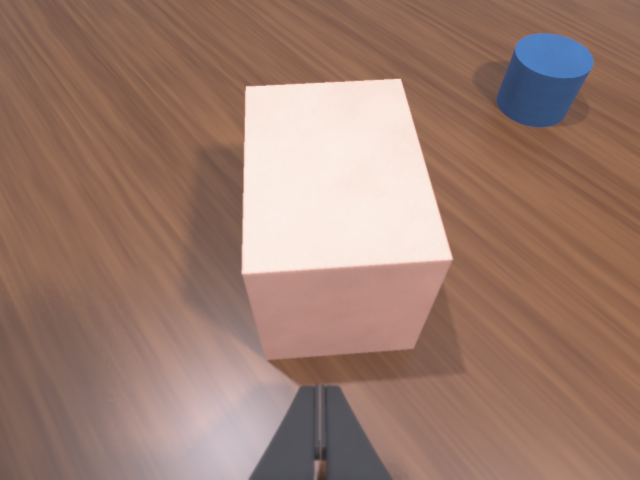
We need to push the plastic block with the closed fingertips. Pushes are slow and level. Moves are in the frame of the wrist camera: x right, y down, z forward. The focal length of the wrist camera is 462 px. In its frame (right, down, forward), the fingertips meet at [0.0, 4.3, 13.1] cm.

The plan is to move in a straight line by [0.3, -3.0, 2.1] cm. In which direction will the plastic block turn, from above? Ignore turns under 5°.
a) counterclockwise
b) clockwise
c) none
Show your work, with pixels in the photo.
The push goes from [319, 391] to [329, 278].
In the photo, it goes mostly up.
The center of mass is at [332, 221].
The push's line passes through the center of mass.
Pushing up, through the center of mass, slides it with almost no turn.
Answer: c

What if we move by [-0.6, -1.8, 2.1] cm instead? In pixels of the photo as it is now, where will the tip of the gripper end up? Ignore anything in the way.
[301, 315]

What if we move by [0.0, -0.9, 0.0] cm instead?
[319, 357]
